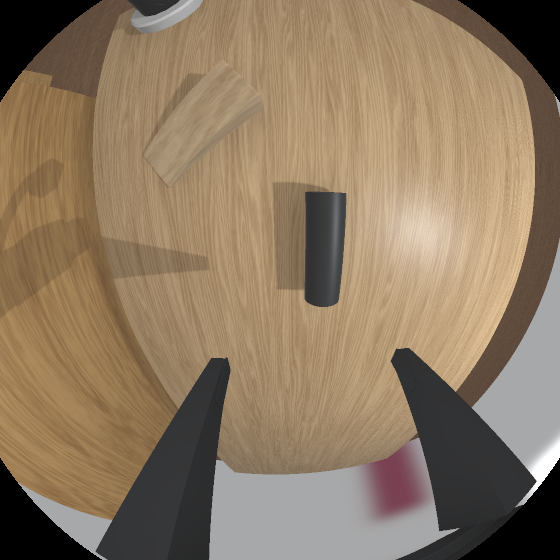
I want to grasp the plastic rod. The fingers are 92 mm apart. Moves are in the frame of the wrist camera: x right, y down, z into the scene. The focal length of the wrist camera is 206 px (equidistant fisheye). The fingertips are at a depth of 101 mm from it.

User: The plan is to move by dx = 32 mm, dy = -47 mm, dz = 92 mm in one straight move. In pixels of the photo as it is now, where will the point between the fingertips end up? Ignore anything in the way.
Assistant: (333, 276)

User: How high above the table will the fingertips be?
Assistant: 16 mm

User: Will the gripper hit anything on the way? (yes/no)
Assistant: no
